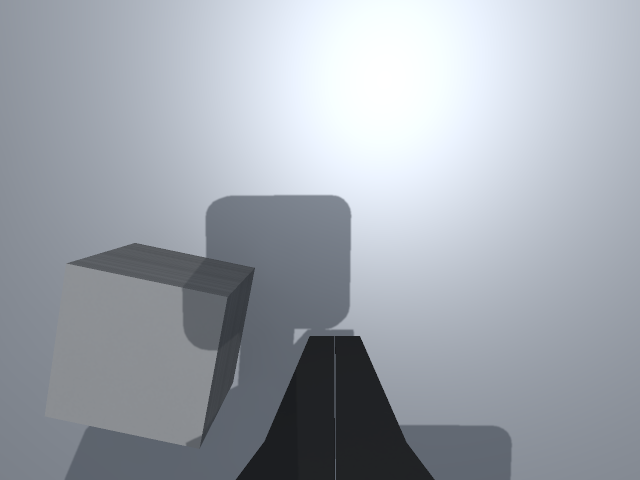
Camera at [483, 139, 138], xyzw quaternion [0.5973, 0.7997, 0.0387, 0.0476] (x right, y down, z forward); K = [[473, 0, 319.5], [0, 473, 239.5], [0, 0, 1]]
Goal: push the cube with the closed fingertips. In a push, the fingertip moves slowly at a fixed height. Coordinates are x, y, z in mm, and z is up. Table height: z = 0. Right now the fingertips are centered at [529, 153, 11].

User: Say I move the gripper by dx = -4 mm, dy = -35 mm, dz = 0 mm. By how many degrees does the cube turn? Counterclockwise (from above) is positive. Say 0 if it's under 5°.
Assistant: 11

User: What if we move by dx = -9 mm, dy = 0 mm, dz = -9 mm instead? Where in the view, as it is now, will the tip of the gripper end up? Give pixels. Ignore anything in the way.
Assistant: [343, 319]

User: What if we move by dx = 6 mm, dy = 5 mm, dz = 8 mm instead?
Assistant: [347, 395]
